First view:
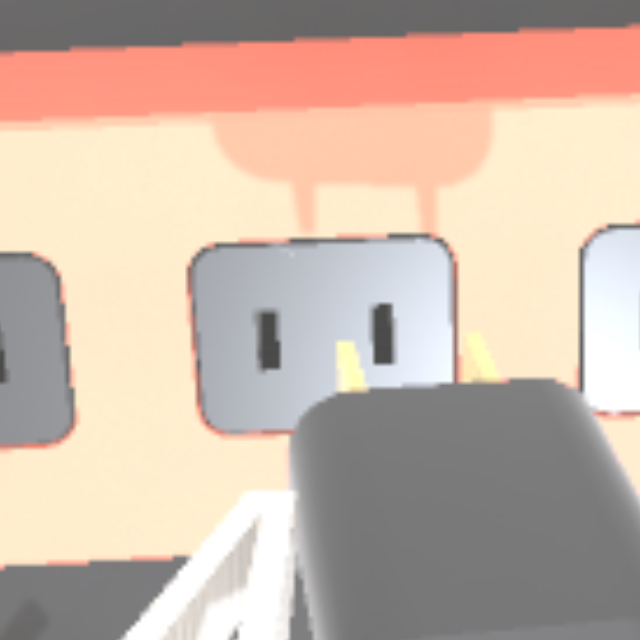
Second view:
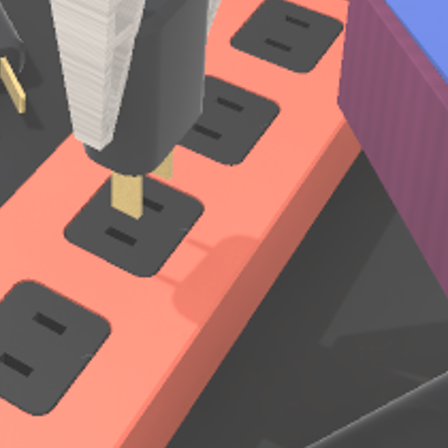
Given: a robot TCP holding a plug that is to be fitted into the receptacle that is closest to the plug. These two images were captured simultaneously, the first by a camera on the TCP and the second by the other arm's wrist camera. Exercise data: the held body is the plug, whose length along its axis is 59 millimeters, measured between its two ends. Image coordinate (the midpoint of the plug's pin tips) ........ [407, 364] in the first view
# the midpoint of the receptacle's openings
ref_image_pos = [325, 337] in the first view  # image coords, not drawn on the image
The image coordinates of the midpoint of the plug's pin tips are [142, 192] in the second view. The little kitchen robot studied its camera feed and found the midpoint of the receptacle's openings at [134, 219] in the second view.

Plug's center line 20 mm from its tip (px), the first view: [443, 463]
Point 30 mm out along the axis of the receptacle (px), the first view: [328, 470]
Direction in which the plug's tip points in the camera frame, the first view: [-0.17, -0.36, 0.92]
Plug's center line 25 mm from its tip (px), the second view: [144, 109]
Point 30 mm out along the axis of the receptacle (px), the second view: [145, 119]
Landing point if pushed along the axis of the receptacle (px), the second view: [135, 251]
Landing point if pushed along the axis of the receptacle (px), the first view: [399, 293]

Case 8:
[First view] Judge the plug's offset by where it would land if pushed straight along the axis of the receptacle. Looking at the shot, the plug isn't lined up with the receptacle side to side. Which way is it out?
Right

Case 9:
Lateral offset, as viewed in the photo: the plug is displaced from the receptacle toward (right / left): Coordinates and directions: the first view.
Right

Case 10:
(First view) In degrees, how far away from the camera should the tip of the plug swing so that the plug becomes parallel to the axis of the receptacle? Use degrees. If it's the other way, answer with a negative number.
1

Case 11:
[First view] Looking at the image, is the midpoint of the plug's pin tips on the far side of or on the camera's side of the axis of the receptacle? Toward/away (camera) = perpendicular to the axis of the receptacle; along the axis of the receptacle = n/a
Camera's side

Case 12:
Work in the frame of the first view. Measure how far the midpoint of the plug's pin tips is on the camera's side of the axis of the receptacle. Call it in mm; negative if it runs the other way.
5

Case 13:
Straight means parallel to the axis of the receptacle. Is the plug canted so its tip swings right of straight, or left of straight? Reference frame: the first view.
Left
